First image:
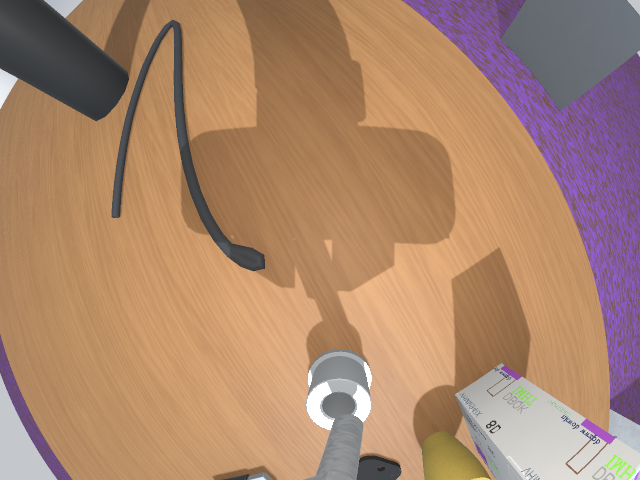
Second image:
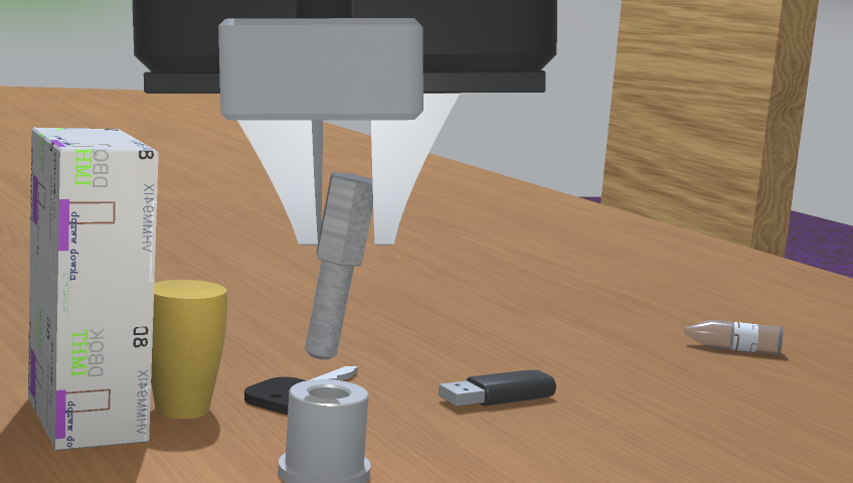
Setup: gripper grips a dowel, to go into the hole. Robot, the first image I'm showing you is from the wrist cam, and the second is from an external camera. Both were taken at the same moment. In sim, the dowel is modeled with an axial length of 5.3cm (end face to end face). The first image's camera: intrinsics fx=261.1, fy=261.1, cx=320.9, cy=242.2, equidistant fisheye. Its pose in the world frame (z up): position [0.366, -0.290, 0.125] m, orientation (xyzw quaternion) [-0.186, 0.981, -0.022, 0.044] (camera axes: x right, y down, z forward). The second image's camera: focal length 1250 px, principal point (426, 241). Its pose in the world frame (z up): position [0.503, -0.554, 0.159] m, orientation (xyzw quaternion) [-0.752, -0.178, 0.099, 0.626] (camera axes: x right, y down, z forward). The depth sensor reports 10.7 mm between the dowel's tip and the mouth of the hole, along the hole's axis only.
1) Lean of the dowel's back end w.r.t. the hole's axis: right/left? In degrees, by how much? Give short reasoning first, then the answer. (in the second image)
Leading end at (320, 355)
50 mm back along its center line: (352, 188)
If it were straight, that would be at (330, 185)
The difference has a component of 22.0 px right
At about 3.55 px/mm, that's 22.0 / 3.55 = 6.2 mm
Its back end leans asin(6.2 / 50) = 7° that way, so its leading end points left
Answer: 7° right

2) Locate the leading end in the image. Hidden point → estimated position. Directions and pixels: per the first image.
(348, 423)

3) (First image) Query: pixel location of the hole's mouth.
(338, 407)

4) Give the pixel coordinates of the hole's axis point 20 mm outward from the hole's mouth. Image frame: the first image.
(337, 441)

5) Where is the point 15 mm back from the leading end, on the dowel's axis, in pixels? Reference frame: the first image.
(341, 453)

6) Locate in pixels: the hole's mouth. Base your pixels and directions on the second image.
(329, 391)

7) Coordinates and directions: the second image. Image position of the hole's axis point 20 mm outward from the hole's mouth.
(333, 325)

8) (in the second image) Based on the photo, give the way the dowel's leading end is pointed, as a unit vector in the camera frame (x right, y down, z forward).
[-0.20, 0.96, 0.20]

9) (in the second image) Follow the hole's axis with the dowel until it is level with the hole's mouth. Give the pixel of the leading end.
(317, 390)

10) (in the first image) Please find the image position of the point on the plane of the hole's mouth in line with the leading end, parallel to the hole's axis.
(348, 406)
